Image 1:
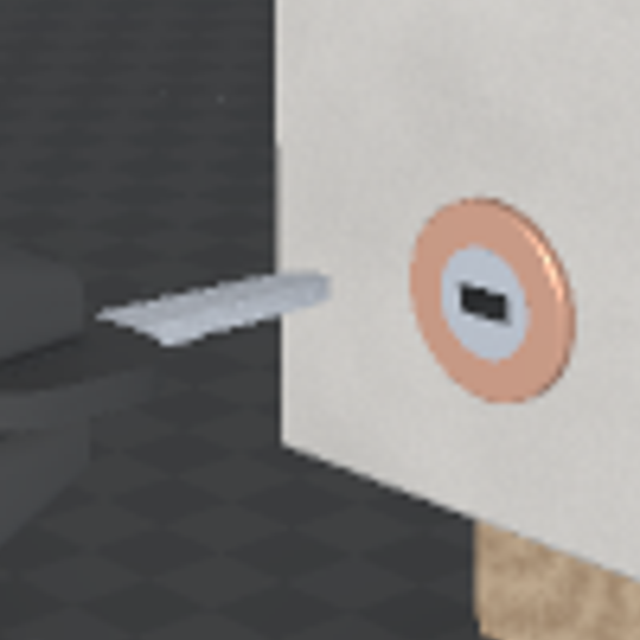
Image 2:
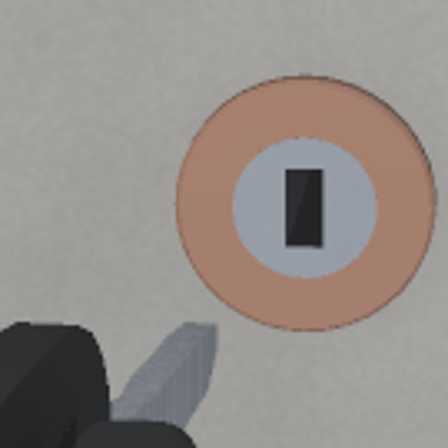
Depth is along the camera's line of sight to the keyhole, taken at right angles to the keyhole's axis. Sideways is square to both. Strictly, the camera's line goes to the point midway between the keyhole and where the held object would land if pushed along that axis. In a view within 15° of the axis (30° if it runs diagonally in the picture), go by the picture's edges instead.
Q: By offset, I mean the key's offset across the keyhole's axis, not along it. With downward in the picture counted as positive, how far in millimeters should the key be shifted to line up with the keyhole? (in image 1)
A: +6.8 mm
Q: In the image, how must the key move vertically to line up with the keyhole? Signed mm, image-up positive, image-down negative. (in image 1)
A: -6.8 mm
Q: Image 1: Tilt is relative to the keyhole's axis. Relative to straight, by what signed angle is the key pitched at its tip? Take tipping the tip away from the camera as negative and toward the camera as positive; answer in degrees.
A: -4°
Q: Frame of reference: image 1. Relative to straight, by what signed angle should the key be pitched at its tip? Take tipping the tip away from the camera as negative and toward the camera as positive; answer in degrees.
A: +4°
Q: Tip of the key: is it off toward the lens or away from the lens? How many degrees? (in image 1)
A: Away from the lens, 4°
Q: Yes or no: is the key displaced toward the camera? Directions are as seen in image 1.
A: No
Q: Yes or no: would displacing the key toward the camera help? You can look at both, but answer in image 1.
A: Yes
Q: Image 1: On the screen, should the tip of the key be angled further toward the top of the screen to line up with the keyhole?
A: Yes
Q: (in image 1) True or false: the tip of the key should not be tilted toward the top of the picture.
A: False
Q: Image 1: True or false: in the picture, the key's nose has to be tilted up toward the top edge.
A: True
